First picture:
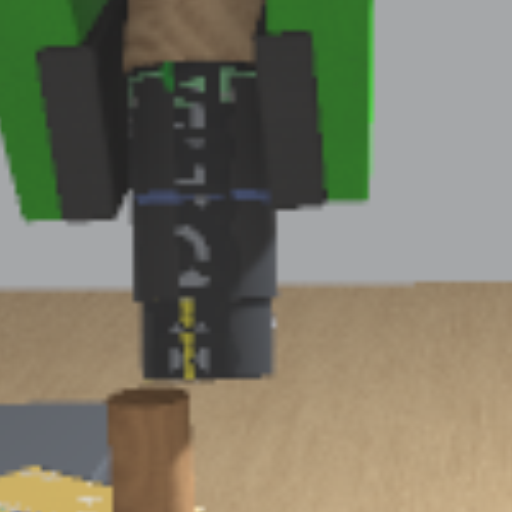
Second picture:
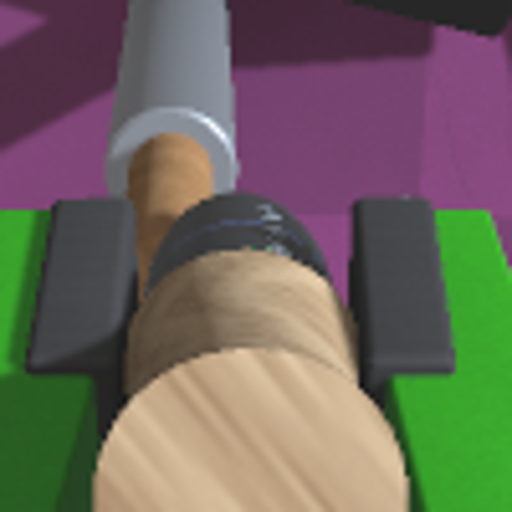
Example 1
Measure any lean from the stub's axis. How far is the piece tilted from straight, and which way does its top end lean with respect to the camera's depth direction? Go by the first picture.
11.9 degrees, top end away from the camera

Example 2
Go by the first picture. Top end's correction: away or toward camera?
toward

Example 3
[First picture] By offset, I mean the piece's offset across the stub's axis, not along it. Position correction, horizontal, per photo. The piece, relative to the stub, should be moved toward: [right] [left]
Left

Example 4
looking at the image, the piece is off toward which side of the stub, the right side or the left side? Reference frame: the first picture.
the right side
